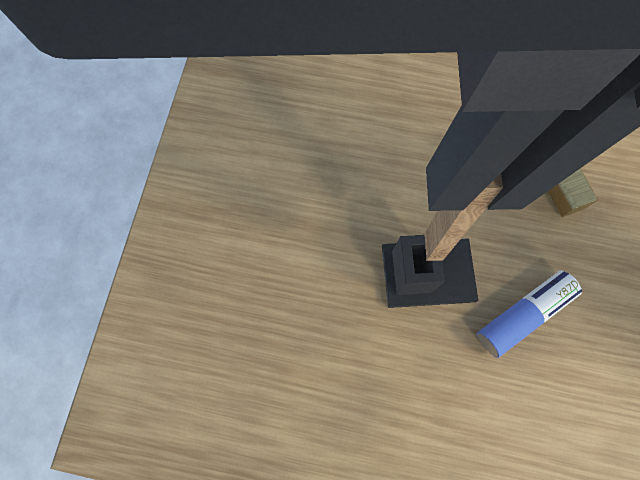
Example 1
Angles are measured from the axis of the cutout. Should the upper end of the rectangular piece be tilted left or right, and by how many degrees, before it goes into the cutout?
Right, 1.6 degrees
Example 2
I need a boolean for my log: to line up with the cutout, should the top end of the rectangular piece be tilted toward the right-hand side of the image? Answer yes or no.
yes
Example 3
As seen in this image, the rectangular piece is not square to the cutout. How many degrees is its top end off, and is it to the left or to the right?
1.6 degrees, to the left
